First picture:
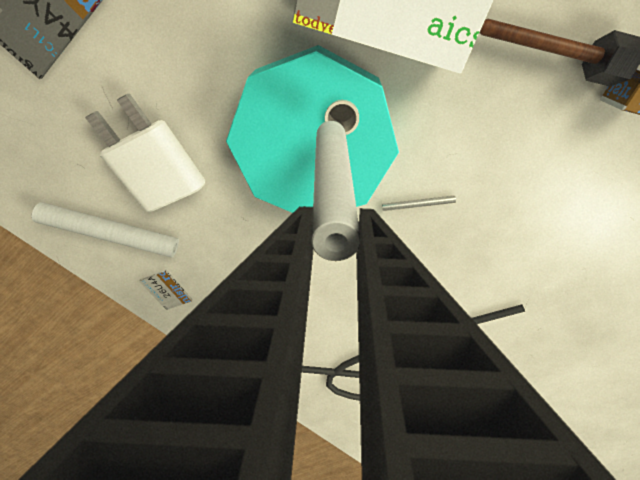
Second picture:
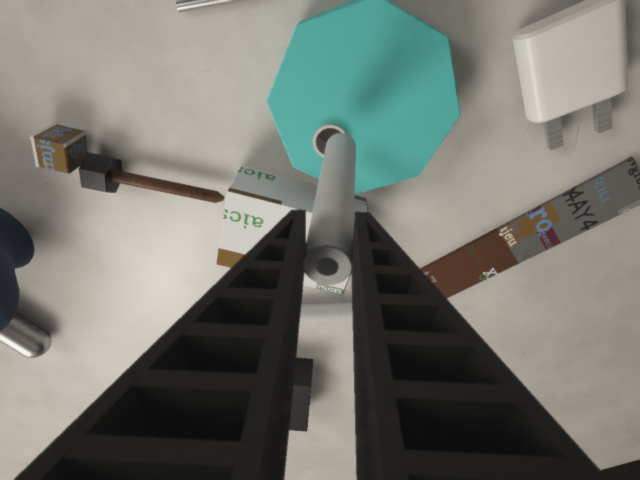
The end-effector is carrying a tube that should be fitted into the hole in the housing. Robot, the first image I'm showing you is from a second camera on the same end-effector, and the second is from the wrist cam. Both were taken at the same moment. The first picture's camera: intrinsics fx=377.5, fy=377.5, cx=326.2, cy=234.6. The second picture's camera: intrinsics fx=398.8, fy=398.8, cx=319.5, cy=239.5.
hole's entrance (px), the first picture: (342, 118)
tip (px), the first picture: (330, 135)
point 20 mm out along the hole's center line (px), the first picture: (342, 132)
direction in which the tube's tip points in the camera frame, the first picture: [-0.01, -0.56, 0.83]
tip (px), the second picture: (341, 147)
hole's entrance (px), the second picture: (330, 142)
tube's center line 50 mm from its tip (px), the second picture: (334, 202)
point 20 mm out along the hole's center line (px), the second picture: (329, 158)
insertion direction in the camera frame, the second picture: [0.05, -0.56, 0.83]
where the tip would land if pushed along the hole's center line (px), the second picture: (341, 136)
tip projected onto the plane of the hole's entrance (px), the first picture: (331, 125)

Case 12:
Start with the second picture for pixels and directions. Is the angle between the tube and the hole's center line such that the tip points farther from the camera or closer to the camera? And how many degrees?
0°

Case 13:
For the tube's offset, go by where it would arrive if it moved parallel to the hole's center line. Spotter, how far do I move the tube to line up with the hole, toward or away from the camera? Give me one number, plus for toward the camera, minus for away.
-3 mm

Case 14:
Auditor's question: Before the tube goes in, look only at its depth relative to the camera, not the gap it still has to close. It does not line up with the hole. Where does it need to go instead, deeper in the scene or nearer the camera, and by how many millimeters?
Deeper in the scene, 3 mm

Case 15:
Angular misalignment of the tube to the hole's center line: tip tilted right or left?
right

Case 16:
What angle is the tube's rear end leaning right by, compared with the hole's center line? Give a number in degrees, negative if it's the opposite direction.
-2
